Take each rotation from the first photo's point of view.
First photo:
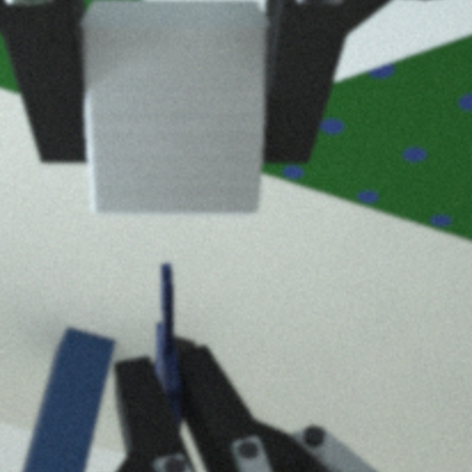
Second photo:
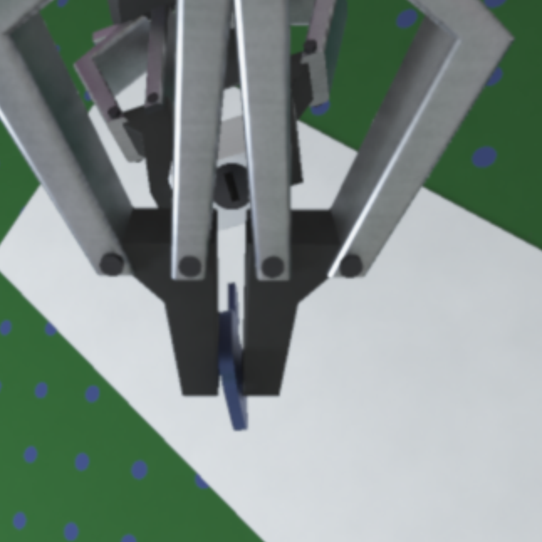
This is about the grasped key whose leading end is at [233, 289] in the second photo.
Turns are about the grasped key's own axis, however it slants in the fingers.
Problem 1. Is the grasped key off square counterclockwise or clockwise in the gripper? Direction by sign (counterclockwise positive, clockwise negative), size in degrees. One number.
-9.6
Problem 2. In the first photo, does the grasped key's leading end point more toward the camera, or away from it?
toward
